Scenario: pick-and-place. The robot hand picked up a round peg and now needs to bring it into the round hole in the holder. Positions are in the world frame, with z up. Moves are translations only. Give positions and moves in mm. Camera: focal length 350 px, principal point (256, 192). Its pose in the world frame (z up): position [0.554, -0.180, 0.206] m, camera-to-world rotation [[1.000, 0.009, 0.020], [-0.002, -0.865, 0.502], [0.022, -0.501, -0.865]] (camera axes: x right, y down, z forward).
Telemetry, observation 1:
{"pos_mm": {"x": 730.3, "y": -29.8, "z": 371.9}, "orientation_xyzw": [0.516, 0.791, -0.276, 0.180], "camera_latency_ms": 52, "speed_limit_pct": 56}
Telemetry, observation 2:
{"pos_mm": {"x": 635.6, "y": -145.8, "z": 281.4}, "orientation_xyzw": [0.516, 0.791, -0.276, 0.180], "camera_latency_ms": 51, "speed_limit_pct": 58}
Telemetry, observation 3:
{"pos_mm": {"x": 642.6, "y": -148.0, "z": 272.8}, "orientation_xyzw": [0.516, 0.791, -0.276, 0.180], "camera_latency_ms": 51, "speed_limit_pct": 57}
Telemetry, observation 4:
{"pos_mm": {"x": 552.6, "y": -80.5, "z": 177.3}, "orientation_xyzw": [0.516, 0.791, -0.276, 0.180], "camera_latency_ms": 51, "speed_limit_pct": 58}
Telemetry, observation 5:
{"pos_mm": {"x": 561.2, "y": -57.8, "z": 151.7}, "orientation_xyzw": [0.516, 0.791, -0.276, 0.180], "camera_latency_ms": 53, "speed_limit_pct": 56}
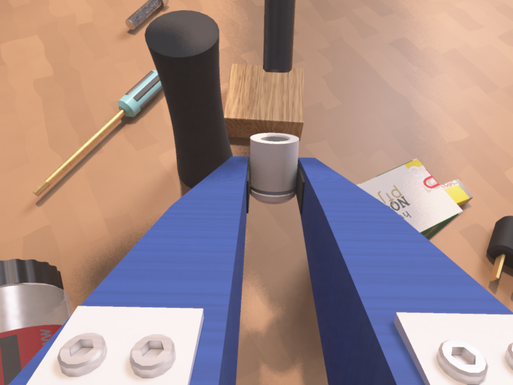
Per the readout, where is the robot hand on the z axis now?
151.7 mm
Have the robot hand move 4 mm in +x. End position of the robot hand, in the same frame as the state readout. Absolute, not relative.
{"x": 565.2, "y": -57.8, "z": 151.7}
